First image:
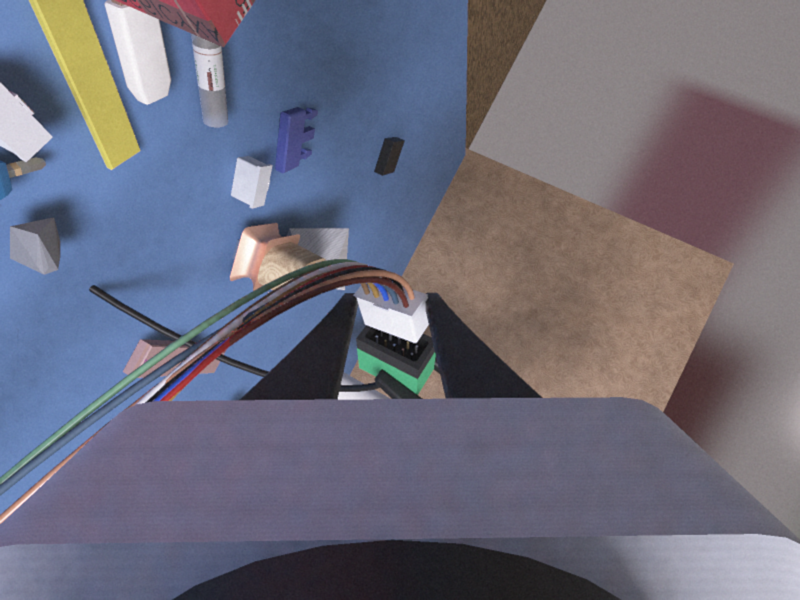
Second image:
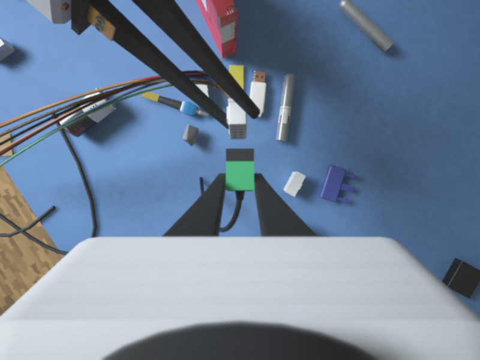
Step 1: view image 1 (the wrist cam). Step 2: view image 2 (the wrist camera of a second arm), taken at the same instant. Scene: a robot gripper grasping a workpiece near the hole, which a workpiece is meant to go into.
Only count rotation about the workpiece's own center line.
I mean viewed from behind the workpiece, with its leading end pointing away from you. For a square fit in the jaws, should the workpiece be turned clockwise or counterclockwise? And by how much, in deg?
31.5 deg counterclockwise
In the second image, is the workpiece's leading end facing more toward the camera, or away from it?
Toward
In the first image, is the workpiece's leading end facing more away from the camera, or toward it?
Away
